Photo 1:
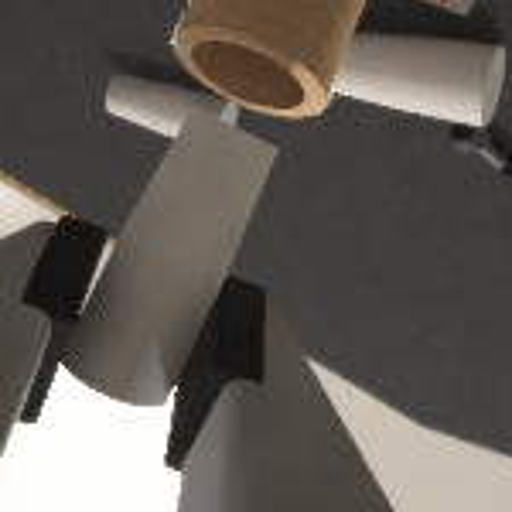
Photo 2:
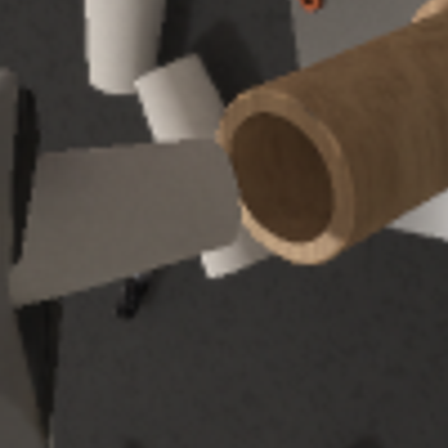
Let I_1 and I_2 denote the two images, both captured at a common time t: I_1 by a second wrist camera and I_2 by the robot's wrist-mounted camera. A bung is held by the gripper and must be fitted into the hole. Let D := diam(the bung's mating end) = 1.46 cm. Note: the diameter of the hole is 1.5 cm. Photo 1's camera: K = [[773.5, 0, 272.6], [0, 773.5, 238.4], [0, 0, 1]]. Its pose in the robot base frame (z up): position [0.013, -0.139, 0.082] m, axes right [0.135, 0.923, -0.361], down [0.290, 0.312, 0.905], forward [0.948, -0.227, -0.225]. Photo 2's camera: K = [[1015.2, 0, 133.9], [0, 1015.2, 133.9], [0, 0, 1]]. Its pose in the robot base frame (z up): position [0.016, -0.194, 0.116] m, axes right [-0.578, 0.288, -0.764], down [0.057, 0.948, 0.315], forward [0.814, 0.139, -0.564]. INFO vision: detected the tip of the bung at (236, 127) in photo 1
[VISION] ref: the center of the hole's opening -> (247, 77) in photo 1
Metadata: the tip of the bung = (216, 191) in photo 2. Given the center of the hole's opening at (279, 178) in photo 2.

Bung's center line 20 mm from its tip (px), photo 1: (167, 267)
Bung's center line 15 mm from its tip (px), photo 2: (84, 217)
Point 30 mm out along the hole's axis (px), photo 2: (52, 291)
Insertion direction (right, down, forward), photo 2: [0.76, -0.31, 0.56]
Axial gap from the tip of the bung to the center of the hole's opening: 5.0 mm
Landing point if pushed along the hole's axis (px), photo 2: (249, 175)
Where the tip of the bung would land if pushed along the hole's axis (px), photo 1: (250, 93)

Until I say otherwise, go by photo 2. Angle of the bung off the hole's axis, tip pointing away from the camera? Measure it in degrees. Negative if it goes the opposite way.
-14

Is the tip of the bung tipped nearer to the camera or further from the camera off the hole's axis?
Nearer

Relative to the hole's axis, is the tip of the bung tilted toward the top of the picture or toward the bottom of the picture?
Down

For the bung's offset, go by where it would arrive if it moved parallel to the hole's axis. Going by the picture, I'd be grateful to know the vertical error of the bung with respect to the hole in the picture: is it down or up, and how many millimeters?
Up, 1.7 mm

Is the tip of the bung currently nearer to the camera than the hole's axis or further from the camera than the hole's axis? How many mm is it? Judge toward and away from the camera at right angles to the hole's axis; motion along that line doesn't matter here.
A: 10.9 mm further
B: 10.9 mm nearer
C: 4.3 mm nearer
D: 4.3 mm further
D

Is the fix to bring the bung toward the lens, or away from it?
Toward the lens, 4.3 mm.

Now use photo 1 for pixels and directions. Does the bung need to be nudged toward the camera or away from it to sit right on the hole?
Toward it

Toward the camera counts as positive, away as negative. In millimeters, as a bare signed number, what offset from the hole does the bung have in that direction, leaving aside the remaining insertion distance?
-4.5
